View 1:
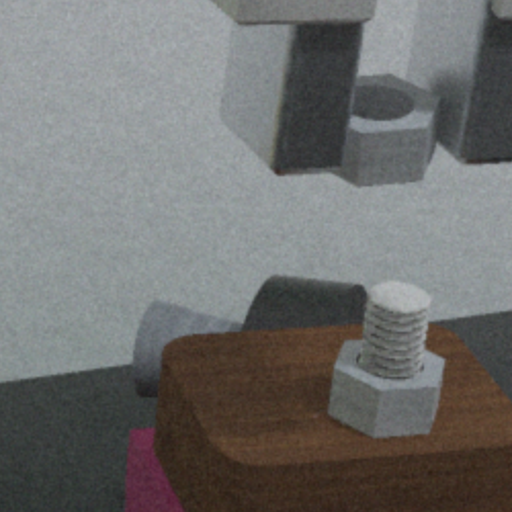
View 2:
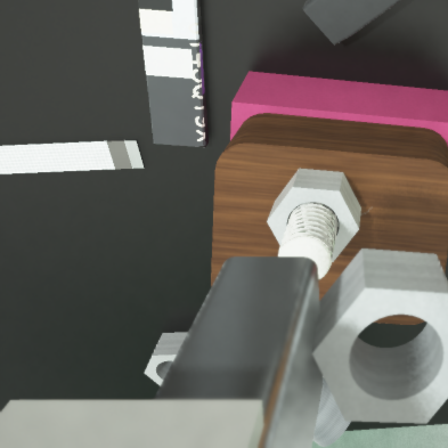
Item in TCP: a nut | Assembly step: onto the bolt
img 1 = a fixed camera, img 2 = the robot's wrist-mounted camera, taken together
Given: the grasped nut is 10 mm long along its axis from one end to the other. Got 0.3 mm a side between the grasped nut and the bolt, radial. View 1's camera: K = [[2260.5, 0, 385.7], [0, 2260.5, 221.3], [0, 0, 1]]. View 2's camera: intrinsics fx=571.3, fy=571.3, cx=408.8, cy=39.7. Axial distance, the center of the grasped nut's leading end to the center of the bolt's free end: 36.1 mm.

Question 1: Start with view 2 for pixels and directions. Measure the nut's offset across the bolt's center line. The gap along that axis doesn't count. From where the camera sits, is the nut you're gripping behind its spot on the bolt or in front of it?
In front
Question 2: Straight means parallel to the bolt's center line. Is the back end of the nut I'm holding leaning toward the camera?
Yes.
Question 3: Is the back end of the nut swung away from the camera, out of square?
No
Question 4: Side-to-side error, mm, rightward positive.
16.2 mm
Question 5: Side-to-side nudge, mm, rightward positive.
-16.2 mm
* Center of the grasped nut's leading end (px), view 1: [372, 156]
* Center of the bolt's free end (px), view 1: [399, 295]
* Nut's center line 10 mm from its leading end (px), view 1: [376, 103]
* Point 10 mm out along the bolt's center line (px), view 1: [407, 245]
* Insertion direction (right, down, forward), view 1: [-0.13, 0.90, 0.41]
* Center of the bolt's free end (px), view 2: [304, 261]
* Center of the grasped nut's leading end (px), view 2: [389, 309]
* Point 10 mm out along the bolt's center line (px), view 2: [296, 291]
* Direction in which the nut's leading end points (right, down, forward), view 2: [-0.12, -0.16, 0.98]
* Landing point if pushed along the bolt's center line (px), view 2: [390, 191]
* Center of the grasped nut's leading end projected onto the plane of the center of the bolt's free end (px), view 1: [346, 347]
